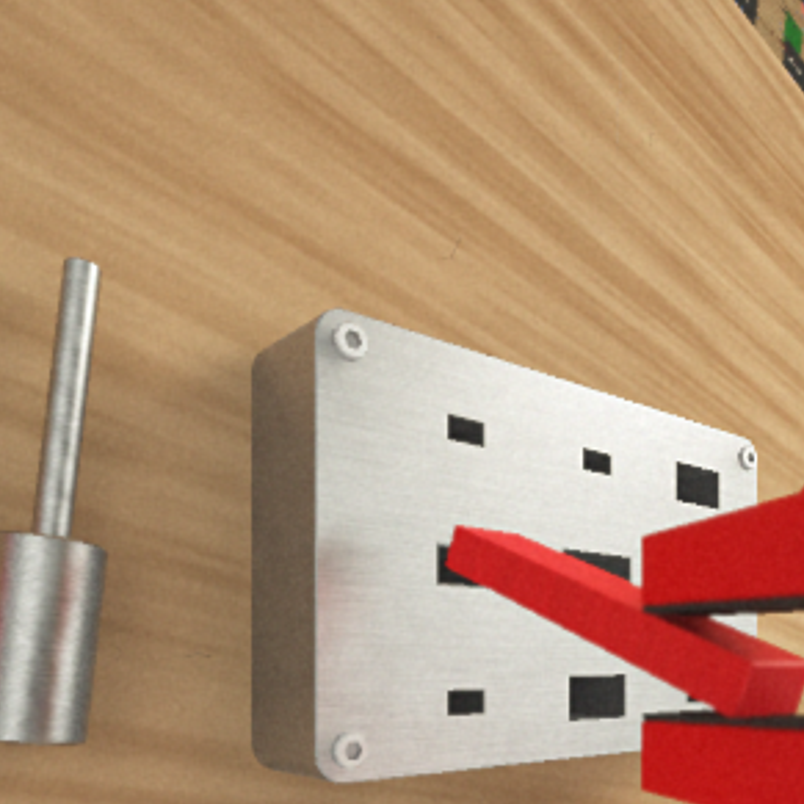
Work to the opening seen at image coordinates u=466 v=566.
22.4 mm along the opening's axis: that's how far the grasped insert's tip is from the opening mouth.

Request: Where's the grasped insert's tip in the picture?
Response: [481, 548]

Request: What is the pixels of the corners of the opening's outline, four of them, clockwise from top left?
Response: [439, 545], [492, 551], [492, 587], [439, 582]

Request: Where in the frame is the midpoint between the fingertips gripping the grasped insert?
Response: [674, 663]

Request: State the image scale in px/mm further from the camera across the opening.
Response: 4.4

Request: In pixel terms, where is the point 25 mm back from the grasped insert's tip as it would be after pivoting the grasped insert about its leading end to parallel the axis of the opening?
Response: [597, 530]

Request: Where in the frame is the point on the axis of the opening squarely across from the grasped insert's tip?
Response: [548, 555]

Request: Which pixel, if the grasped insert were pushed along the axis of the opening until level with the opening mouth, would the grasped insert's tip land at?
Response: [401, 561]

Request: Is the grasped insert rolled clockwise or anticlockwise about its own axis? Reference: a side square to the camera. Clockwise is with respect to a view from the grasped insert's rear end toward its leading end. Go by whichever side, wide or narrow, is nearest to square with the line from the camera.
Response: Anticlockwise

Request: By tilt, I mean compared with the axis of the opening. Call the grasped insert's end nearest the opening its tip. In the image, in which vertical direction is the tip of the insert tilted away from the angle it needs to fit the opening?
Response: Up

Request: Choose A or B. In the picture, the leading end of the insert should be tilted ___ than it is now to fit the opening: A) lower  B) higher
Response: A

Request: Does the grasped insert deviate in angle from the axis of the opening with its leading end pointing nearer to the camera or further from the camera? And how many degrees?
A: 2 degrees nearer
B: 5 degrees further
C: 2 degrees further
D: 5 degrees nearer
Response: B

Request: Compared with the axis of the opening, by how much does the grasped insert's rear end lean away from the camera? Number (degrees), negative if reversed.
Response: -5

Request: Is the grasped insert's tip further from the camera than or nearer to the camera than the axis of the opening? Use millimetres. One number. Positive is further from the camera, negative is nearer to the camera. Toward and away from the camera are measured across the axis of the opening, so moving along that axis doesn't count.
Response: -14

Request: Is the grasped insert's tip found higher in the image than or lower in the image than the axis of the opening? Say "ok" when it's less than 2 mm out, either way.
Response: Higher
